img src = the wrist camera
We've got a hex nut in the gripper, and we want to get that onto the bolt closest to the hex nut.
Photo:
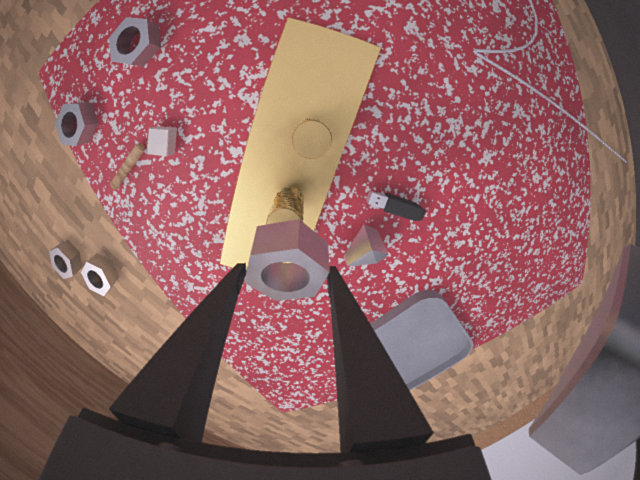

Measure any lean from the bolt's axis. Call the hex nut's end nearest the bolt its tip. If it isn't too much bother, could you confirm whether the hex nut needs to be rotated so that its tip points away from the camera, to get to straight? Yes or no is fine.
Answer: Yes
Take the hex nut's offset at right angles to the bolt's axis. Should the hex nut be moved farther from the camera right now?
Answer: No
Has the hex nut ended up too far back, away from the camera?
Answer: Yes
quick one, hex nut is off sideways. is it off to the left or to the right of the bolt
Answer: to the right
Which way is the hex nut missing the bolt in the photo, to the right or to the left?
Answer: It's missing it to the right.
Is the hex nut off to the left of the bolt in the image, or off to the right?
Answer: It's off to the right.
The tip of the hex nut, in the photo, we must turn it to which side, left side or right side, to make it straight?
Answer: right
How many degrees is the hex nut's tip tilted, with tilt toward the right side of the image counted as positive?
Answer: -3.1°
